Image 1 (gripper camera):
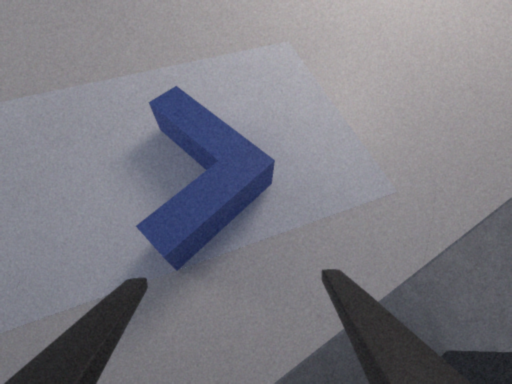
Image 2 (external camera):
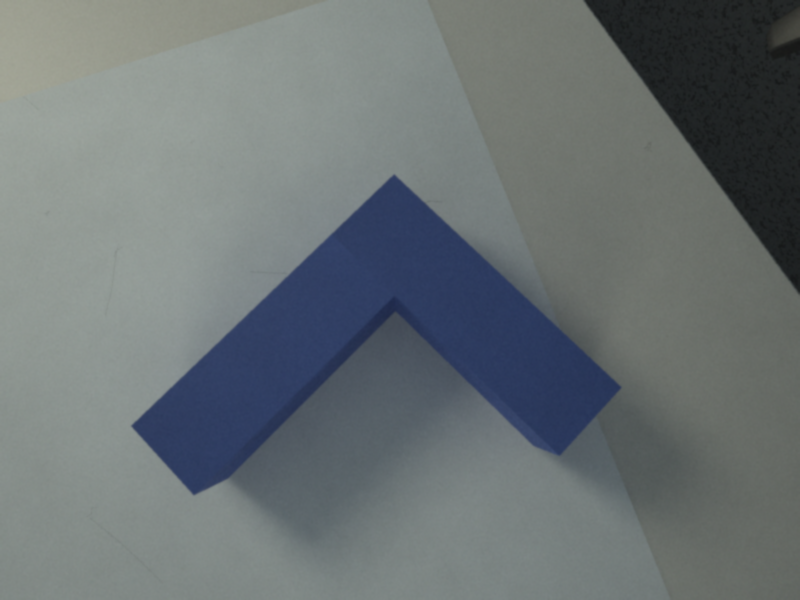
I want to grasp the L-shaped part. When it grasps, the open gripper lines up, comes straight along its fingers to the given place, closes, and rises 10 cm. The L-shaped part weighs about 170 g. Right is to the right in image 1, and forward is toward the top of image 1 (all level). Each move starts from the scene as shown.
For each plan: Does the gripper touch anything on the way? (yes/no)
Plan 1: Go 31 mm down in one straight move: no
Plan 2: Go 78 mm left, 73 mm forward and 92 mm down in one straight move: yes
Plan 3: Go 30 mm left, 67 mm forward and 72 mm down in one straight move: yes
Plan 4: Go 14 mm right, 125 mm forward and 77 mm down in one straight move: yes
